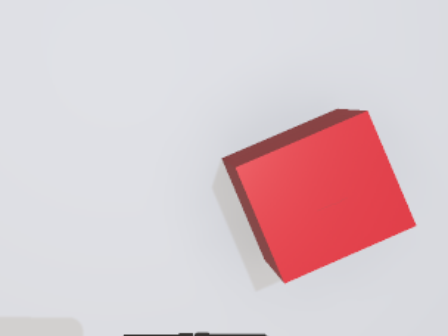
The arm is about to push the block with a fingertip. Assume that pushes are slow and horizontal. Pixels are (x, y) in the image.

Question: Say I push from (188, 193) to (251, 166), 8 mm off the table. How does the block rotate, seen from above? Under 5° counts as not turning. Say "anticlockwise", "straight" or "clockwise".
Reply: clockwise

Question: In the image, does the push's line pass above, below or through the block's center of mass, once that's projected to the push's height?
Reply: Above it

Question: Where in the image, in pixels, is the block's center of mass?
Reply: (312, 189)

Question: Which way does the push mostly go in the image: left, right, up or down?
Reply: right
